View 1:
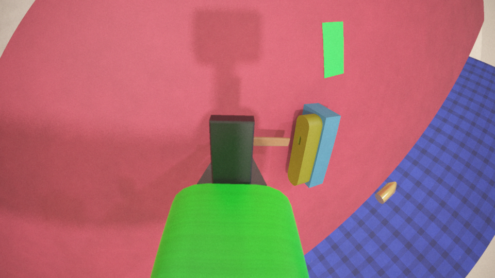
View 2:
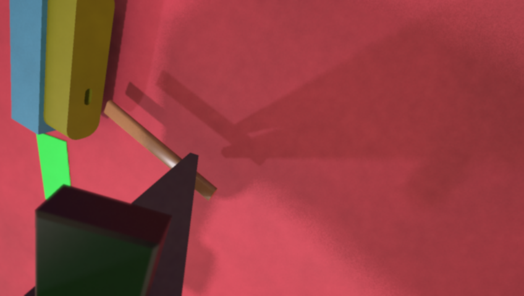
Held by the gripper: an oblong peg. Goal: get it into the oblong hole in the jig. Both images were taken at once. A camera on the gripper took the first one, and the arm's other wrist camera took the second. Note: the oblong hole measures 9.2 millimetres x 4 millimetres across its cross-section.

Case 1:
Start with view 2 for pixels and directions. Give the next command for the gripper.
Swing the oblong peg's rear end 10° up in the image and 6° towards the camera, pivoting on its tip. Shift the oblong peg 0.6 mm down in the image and 0.8 mm towards the camera. Then guide it straight in.
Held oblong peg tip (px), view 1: (288, 141)
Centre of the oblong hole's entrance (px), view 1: (299, 140)
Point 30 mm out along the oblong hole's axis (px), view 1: (271, 145)
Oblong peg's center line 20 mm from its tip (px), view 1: (269, 141)
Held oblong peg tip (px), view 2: (108, 106)
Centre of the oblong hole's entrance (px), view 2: (88, 96)
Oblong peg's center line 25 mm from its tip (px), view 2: (144, 137)
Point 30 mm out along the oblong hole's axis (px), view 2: (134, 123)
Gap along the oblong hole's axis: 12.1 mm
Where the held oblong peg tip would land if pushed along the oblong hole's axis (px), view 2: (89, 96)
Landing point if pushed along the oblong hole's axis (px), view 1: (298, 139)
